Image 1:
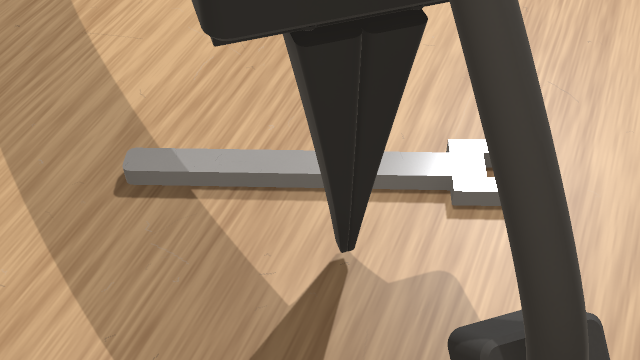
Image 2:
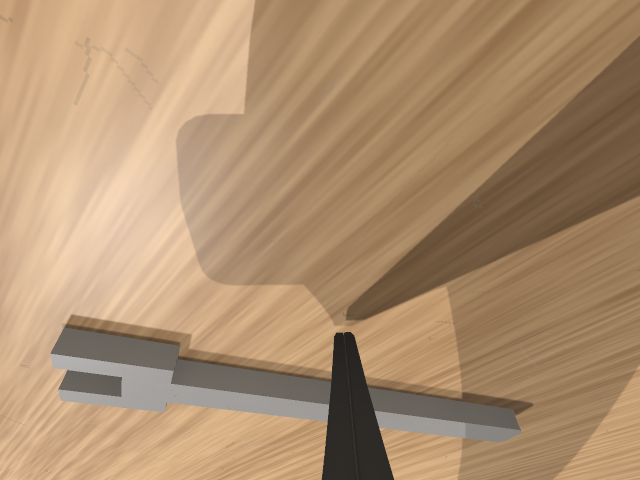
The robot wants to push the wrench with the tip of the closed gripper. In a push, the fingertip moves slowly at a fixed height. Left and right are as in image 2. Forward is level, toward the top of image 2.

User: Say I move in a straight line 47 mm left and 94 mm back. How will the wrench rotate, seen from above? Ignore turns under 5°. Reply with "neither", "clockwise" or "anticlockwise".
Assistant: anticlockwise
